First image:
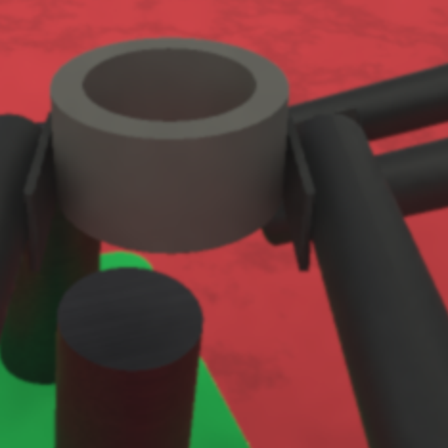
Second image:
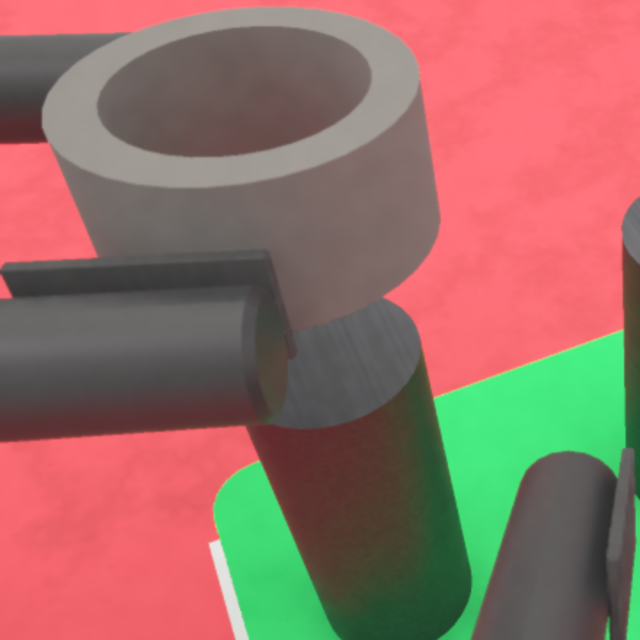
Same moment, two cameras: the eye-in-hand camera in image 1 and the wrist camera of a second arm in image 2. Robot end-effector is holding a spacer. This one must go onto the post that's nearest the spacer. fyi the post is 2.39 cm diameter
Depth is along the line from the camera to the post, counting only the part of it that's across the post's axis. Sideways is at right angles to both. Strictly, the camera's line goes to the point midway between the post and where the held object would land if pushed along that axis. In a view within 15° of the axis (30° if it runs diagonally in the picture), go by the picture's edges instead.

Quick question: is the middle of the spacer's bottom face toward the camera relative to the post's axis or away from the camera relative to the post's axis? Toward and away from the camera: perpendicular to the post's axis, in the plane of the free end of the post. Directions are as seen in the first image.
Away

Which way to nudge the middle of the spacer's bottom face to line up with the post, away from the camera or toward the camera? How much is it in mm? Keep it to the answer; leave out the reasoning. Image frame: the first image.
Toward, 1 mm

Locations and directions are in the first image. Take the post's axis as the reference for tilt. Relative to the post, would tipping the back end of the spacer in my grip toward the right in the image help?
Yes

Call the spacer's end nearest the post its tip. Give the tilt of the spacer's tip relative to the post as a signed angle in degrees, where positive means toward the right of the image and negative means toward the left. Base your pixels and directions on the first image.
+4.1°

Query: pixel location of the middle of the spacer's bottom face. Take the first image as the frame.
(169, 185)

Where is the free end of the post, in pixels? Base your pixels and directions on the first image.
(130, 314)

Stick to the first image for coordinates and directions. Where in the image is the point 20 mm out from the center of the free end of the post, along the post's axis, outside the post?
(137, 212)

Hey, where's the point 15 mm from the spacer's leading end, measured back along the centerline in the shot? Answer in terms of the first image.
(169, 97)

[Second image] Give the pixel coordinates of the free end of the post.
(325, 355)

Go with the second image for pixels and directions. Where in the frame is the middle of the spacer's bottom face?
(278, 231)

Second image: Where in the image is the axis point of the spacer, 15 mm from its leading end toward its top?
(244, 109)

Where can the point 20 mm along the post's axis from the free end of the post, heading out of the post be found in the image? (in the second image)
(287, 237)

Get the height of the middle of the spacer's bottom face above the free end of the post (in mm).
25 mm

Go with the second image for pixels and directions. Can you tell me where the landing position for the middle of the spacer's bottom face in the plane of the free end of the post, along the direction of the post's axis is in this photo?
(327, 381)

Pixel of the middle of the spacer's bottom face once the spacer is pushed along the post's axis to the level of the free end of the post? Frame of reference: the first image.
(158, 312)
